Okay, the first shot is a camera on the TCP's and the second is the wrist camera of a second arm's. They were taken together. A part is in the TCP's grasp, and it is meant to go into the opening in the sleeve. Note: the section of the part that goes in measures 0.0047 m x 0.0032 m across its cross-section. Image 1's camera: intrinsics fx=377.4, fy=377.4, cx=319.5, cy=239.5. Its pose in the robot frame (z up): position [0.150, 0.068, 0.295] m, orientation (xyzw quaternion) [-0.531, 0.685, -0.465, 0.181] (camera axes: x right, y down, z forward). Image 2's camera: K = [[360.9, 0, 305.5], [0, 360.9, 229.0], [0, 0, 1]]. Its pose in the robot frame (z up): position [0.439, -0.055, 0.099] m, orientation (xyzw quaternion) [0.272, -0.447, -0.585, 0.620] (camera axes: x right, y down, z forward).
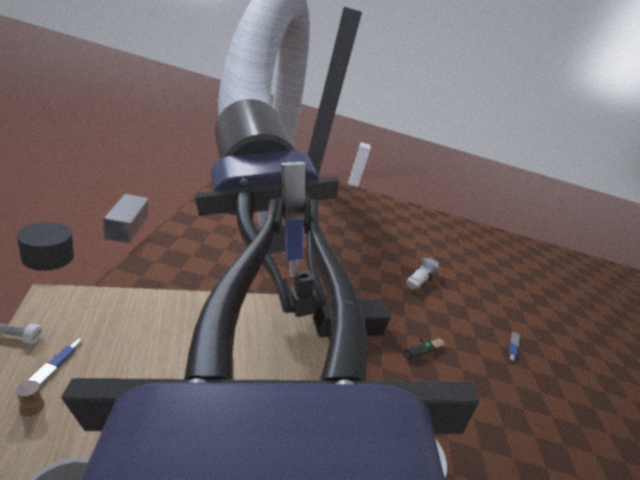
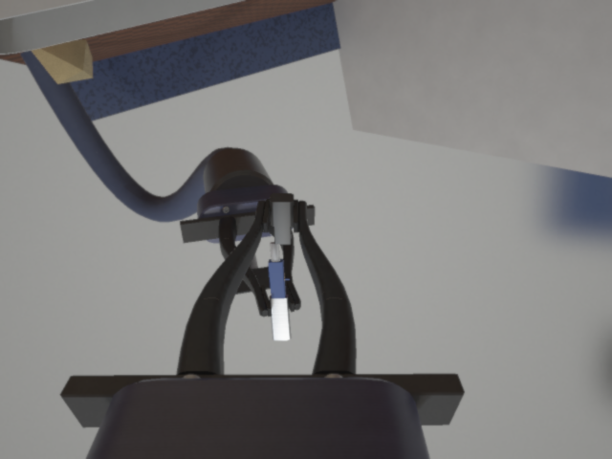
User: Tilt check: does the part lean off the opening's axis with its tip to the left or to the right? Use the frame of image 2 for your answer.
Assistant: Left
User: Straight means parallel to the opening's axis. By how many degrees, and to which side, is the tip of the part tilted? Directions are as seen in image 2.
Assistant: 2.3° to the left
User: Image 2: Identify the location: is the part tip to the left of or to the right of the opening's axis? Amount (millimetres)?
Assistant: 4.5 mm left
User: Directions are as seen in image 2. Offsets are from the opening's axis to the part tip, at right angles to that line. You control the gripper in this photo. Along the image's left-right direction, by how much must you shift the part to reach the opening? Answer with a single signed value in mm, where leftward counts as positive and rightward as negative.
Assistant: -4.5 mm
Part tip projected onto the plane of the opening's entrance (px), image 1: [294, 276]
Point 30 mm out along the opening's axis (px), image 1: [303, 226]
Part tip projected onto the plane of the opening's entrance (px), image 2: [274, 241]
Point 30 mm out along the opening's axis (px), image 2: [284, 287]
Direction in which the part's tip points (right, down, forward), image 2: [-0.05, -0.95, -0.31]
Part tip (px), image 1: [294, 275]
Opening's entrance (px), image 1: [303, 276]
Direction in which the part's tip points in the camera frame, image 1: [-0.02, 0.90, 0.43]
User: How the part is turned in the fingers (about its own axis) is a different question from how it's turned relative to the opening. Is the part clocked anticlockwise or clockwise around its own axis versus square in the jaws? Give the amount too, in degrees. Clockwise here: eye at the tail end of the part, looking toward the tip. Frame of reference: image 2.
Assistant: Unclear from this view: somewhere between 4.0 deg clockwise and 32.0 deg anticlockwise. A closer look or another angle would help.
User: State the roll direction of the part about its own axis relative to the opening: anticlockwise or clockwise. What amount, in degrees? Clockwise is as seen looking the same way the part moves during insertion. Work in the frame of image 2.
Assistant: Hard to tell from this view: probably between 4.0 deg clockwise and 33.0 deg anticlockwise. I'd look again from closer, or from another side.
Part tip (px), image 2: [274, 242]
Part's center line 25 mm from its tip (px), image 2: [277, 287]
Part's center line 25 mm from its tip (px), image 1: [294, 229]
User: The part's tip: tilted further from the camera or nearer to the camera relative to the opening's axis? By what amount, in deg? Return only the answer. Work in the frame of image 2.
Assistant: 11.7 deg further
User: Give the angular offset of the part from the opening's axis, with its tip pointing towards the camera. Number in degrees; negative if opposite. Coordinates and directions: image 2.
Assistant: -11.7
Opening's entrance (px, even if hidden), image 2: [283, 240]
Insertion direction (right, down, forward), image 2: [0.01, -0.87, -0.49]
